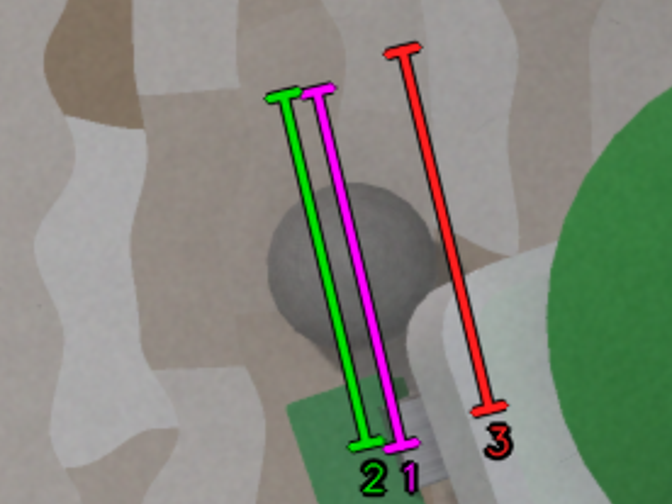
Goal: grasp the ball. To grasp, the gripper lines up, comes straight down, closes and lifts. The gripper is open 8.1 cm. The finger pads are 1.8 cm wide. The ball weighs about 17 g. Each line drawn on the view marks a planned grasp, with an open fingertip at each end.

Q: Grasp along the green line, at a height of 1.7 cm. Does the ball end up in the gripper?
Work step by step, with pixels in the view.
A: Open fingertips: (283, 95) and (366, 444)
Way in: clear.
The fingers overlap it by 2.1 cm from their tips.
Width at the pads: 3.7 cm
Once gripped, the pads press on it head-on.
Weight: about 17 g
Center of mass: (351, 267), 0.6 cm horizontally from the middle of where it's gripped
The pads can hold that.
Answer: Yes.
